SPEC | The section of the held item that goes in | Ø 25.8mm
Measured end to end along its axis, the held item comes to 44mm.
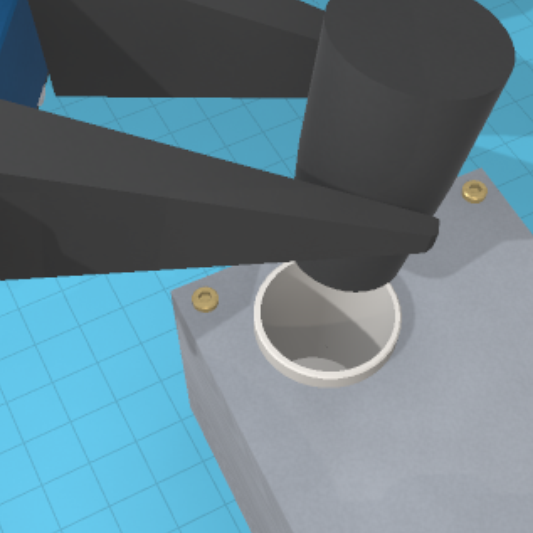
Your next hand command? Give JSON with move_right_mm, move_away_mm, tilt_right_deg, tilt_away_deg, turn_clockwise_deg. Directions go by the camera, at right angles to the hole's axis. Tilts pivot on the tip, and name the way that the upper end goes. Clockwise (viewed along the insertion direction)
{"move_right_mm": -1.4, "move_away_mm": -5.0, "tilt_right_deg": -7, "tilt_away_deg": -7, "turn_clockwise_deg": 0}
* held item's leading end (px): (345,245)
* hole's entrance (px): (327,311)
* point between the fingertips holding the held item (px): (443,155)
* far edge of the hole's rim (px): (336,256)
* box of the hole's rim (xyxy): [260, 256, 394, 371]
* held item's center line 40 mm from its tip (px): (412,57)
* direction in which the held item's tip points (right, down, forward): [-0.15, 0.53, 0.84]
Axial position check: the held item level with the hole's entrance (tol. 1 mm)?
no
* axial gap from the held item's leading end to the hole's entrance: 16 mm
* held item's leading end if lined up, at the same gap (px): (334,266)
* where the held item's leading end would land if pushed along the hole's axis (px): (338,291)
